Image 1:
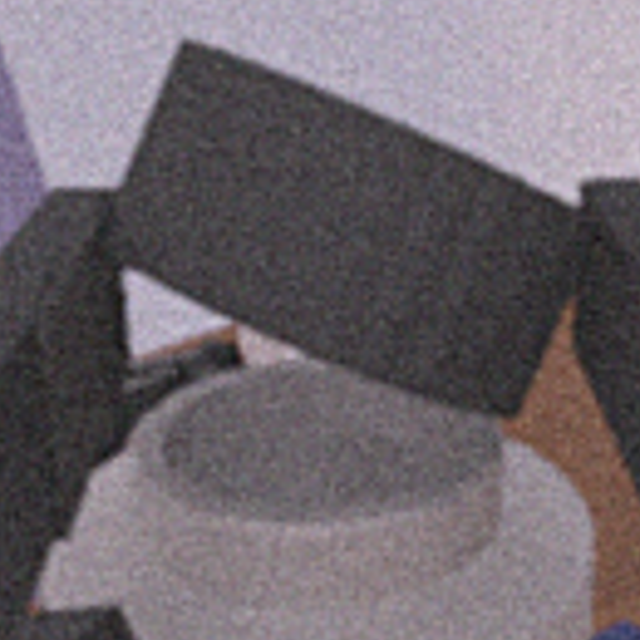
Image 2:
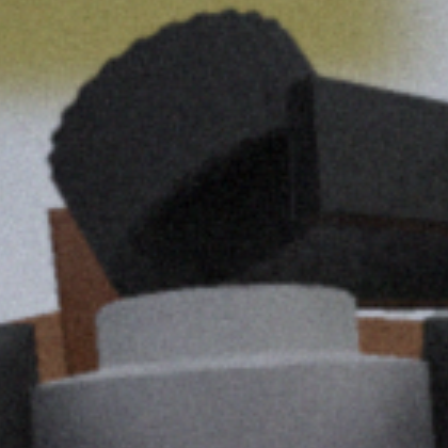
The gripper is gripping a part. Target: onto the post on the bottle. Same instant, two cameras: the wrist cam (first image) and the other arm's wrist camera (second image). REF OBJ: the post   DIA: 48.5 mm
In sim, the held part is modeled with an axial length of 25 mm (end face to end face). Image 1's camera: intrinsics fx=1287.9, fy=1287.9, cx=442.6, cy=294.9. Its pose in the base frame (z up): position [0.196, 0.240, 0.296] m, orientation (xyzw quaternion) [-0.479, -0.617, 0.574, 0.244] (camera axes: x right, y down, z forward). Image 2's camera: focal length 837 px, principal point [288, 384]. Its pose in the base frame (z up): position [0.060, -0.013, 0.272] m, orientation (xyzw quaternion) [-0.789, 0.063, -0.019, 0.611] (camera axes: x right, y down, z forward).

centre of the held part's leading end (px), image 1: [311, 326]
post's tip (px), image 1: [317, 430]
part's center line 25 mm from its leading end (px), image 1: [392, 137]
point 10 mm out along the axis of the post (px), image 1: [315, 359]
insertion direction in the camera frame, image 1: [-0.01, 0.93, 0.36]
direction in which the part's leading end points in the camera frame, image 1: [-0.40, 0.92, 0.04]
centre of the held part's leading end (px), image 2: [240, 221]
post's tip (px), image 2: [227, 305]
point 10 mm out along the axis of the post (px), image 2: [223, 253]
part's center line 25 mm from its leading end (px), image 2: [178, 121]
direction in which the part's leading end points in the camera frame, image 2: [0.51, 0.83, -0.22]
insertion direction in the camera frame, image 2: [0.07, 1.00, -0.03]
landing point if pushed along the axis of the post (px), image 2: [246, 305]
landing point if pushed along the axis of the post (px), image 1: [315, 445]

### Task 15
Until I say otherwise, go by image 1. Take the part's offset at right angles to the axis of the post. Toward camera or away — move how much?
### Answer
4 mm away from the camera.

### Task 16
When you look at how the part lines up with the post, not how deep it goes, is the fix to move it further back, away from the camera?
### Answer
Yes

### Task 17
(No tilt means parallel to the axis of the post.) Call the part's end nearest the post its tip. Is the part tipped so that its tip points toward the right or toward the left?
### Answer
Its tip points toward the left.

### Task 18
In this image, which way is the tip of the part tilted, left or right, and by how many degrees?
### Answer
Left, 25 degrees

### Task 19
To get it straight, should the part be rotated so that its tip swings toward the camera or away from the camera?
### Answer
Away from the camera

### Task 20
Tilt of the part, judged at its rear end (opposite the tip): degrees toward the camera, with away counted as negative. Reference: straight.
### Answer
-16°

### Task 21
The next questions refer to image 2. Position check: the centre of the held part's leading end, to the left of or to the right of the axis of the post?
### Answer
right

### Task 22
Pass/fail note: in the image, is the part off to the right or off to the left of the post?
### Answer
Off to the right
